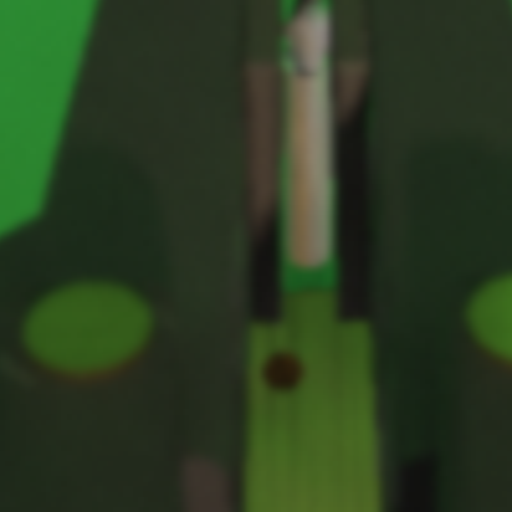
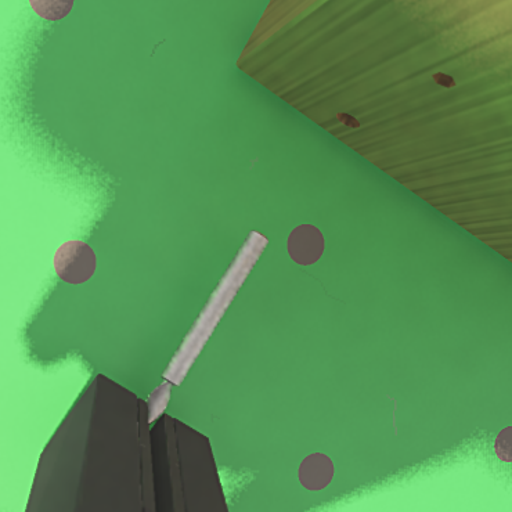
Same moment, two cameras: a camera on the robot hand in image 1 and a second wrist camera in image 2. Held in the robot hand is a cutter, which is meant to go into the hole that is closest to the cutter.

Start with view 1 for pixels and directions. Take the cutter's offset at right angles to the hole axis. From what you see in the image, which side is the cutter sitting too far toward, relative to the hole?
The right
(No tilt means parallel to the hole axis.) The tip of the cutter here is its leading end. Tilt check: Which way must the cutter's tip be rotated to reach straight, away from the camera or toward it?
The tip must be rotated 4° away from the camera.
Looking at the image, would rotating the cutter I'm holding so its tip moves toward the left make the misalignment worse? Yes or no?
Yes
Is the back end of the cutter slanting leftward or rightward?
It slants rightward.
